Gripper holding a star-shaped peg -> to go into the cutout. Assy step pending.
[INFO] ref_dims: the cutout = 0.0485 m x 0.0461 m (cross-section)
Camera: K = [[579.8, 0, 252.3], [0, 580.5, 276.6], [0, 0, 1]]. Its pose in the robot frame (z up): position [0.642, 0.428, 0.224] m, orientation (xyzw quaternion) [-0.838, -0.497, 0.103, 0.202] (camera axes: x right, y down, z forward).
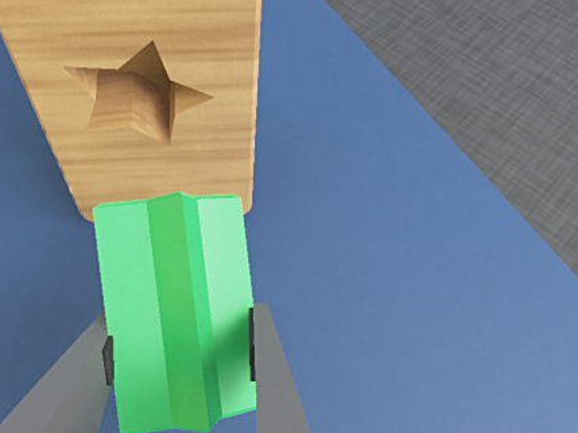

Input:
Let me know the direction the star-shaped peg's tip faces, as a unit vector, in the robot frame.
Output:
[-0.83, 0.32, 0.46]
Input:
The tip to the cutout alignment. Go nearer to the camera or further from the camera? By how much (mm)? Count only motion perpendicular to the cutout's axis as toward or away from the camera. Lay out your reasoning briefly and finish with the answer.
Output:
Tip at [164, 201], cutout at [138, 99]
Gap along the axis ≈ 42.5 mm
Pushed straight in, it lands at [164, 92]
Its miss has a component of 8.5 px nearer to the camera
Scale that way ≈ 2.18 px/mm
Offset = 8.5 / 2.18 = 3.9 mm
Answer: 3.9 mm further
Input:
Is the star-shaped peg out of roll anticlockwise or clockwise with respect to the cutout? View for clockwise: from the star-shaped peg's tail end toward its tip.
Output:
Anticlockwise
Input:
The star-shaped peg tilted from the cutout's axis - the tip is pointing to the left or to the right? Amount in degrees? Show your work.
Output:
Tip at [164, 201]
50 mm back along its center line: [184, 369]
If it were straight, that would be at [164, 365]
The difference has a component of 23.5 px to the right
At about 3.63 px/mm, that's 23.5 / 3.63 = 6.5 mm
Its tail end leans asin(6.5 / 50) = 7° that way, so its tip points to the left
Answer: 7° left
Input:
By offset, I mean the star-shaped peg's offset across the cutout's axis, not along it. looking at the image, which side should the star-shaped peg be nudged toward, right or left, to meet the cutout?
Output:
left
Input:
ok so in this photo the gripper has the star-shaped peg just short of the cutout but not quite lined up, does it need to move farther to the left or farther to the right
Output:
farther to the left
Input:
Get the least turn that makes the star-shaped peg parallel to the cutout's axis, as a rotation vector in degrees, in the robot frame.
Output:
[-12, -25, -4]
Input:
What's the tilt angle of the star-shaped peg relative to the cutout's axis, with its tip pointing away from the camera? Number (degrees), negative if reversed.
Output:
-26
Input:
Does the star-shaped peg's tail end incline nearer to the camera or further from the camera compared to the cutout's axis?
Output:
Further
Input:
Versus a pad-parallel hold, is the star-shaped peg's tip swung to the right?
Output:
No
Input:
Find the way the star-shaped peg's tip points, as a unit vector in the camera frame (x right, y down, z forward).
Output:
[-0.11, -0.99, -0.02]
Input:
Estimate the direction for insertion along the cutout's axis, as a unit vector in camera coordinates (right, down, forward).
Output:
[-0.07, -0.90, 0.44]
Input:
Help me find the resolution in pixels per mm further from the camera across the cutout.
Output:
2.2
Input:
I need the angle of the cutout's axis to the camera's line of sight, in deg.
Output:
47
